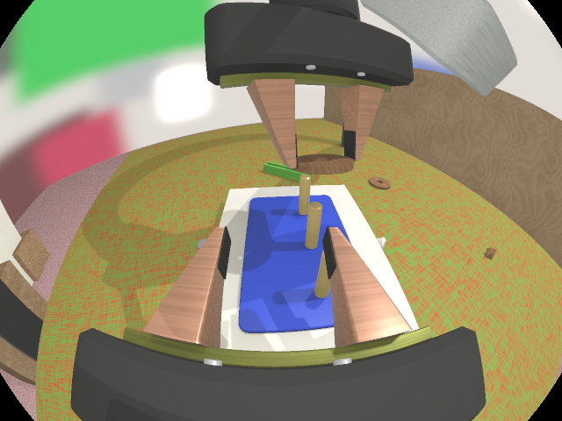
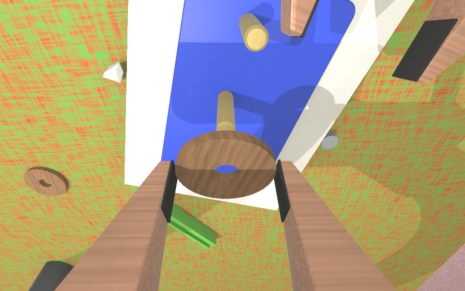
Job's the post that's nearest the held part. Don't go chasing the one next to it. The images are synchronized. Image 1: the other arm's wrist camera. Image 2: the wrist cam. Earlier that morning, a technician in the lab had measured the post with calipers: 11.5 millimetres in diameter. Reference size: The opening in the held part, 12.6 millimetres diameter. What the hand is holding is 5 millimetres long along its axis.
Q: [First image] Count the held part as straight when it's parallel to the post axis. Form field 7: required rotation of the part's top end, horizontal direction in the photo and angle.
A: Right, 5°
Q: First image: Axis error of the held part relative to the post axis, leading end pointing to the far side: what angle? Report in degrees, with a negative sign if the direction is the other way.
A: -9
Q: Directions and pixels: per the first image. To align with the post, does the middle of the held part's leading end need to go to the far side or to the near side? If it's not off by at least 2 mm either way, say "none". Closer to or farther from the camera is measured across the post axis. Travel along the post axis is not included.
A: Far side
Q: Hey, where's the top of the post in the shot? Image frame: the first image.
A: (315, 204)
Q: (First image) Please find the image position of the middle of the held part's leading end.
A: (322, 166)
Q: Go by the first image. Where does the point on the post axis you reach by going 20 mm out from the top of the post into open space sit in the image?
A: (317, 182)
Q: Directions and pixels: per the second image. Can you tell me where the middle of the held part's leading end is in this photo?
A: (225, 164)
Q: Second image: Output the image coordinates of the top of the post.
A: (225, 130)
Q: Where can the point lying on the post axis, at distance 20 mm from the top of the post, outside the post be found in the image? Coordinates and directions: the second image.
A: (226, 152)
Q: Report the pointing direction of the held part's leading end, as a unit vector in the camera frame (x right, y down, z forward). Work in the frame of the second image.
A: [-0.01, -0.73, 0.68]
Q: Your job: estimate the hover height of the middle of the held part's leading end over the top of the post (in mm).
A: 35.5
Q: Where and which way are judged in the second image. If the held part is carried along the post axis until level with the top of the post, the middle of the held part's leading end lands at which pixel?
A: (225, 123)
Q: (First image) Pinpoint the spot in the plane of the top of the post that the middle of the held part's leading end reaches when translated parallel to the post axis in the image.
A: (318, 207)
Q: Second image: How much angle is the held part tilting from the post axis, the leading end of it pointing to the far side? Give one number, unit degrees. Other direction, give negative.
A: -11
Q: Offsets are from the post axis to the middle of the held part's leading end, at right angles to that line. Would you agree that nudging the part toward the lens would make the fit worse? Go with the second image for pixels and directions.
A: Yes
